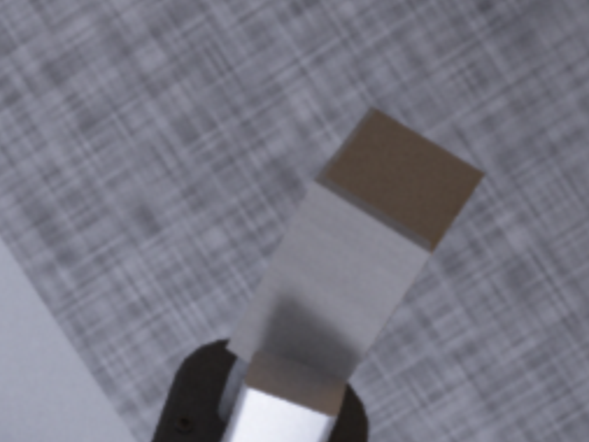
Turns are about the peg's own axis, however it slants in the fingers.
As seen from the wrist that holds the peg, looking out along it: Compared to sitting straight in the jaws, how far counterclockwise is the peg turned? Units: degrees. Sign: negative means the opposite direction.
14.8
